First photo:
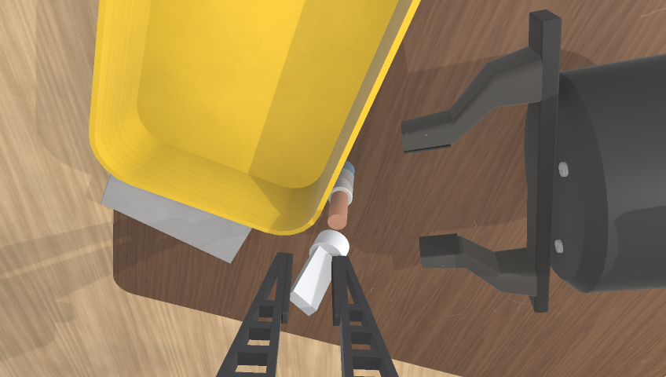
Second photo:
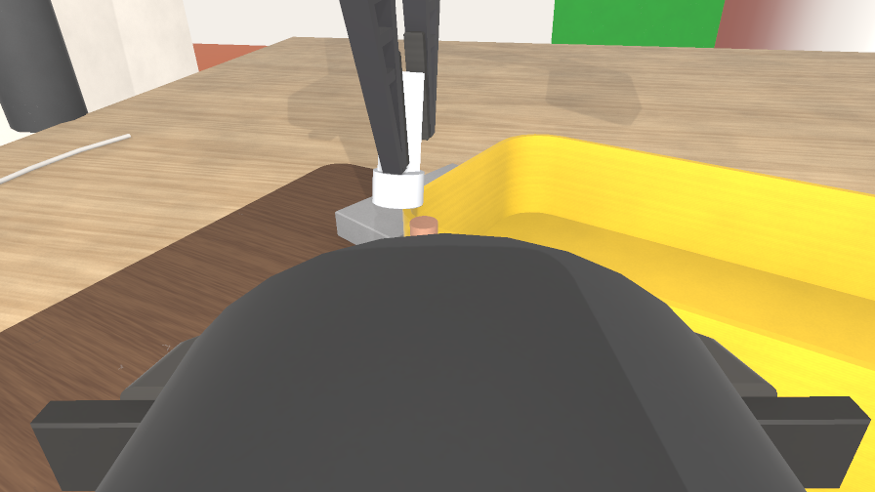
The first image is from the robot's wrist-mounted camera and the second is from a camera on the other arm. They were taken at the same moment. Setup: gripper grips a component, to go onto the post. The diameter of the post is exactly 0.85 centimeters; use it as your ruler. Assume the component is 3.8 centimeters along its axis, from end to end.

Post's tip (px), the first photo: (337, 222)
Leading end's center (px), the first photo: (333, 243)
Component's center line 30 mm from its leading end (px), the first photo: (308, 289)
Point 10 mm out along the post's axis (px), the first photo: (335, 236)
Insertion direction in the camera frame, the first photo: [0.07, -0.52, 0.85]
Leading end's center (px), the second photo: (397, 203)
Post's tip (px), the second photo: (423, 222)
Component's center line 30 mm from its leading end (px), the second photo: (401, 100)
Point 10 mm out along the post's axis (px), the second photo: (422, 191)
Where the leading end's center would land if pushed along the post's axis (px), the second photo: (398, 217)
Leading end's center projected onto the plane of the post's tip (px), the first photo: (333, 236)

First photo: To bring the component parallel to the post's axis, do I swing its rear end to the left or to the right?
Right

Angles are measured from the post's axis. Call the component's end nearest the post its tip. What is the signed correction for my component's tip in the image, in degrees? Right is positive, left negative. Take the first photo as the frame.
-14°

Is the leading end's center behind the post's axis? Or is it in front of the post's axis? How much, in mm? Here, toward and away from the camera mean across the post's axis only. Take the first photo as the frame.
Behind, 8 mm

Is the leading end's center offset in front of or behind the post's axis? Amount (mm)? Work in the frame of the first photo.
Behind, 8 mm
